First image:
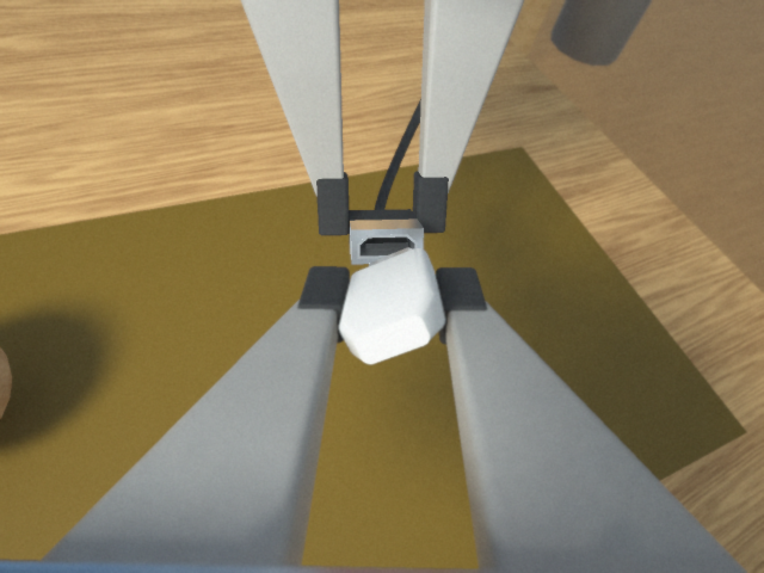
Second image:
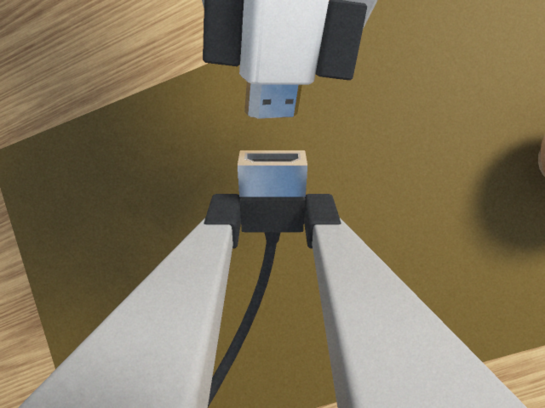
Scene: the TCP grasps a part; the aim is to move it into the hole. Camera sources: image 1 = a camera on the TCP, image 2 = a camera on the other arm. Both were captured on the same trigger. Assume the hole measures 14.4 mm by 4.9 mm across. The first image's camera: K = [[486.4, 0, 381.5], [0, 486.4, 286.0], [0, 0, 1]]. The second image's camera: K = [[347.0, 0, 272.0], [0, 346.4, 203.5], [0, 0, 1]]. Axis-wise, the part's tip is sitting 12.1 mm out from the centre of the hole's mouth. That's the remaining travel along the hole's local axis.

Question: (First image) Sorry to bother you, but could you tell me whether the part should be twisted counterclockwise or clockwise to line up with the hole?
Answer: Clockwise
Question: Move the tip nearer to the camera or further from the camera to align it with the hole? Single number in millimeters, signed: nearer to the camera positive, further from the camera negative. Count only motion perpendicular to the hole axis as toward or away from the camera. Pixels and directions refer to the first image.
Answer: 0.5
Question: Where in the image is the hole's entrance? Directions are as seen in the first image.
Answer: (387, 246)
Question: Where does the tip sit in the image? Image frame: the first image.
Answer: (392, 263)
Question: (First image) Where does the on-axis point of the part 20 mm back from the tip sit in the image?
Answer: (392, 295)
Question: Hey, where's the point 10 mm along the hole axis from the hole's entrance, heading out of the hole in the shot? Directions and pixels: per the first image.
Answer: (391, 258)
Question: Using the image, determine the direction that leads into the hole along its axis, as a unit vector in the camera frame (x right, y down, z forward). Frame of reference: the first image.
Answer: [-0.09, -0.36, 0.93]
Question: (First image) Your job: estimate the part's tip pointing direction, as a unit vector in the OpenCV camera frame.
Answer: [0.02, -0.37, 0.93]
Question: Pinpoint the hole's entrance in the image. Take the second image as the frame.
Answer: (272, 157)
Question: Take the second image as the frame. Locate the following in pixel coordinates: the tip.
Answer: (272, 115)
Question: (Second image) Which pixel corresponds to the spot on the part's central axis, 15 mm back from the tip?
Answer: (280, 53)
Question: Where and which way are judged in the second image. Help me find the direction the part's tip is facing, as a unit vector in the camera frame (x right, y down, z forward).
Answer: [-0.12, 0.82, 0.56]
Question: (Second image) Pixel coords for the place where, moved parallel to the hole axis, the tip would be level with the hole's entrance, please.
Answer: (272, 156)
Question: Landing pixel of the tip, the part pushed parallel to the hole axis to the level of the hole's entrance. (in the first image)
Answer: (387, 248)
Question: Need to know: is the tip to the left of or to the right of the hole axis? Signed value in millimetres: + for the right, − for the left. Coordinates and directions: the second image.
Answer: 0.1
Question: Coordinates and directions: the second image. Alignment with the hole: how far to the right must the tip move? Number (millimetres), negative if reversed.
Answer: -0.1
